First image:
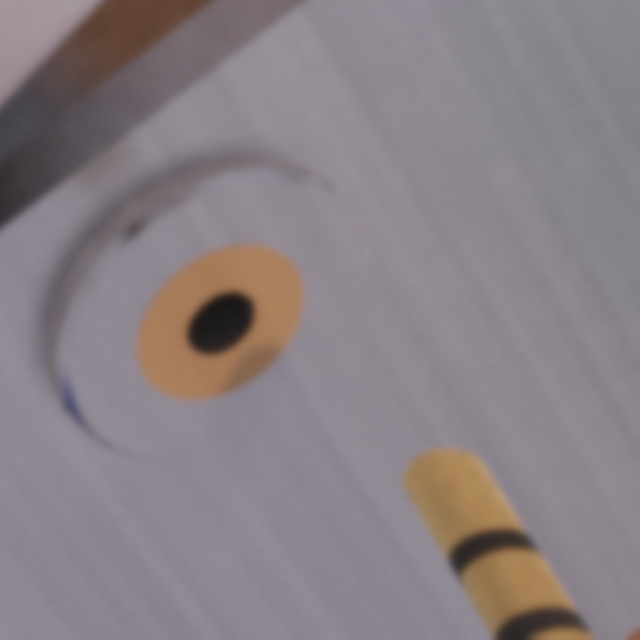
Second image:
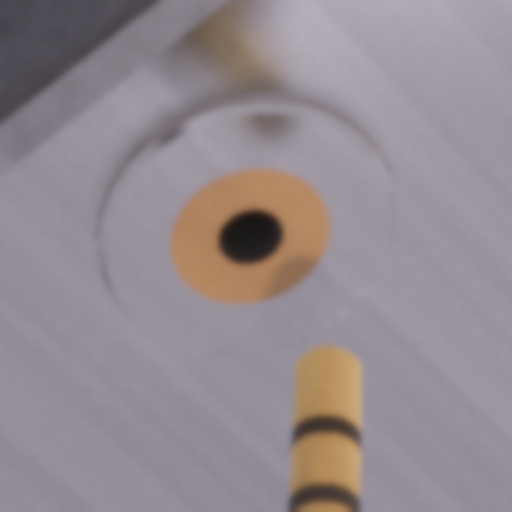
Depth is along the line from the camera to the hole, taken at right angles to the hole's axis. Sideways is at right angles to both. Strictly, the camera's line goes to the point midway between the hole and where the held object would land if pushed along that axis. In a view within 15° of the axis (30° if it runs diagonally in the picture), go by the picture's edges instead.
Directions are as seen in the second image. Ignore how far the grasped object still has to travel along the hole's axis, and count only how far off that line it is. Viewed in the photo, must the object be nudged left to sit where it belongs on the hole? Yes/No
Yes
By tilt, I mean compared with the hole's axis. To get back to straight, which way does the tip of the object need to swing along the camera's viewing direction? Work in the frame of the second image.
Away from the camera
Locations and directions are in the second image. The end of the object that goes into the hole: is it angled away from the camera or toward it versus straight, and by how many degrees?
Toward the camera, 11°
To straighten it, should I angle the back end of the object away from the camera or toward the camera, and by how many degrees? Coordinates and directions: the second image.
Toward the camera, 11 degrees
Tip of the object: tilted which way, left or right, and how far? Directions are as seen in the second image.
13° to the right
